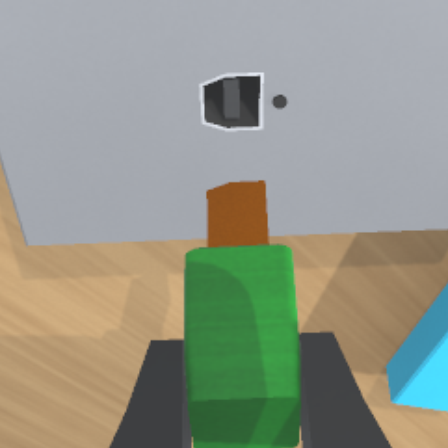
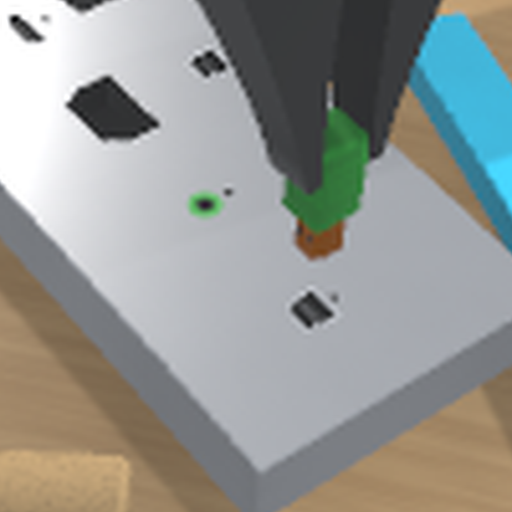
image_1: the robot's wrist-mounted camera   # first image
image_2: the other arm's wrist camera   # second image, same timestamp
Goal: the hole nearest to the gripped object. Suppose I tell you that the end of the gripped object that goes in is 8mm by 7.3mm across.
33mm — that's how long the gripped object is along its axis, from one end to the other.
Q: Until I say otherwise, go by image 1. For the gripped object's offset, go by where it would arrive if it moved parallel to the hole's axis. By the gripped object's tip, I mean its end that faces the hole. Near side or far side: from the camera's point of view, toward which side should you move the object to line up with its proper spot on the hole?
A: Far side
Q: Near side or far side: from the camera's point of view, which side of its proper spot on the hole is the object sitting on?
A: Near side
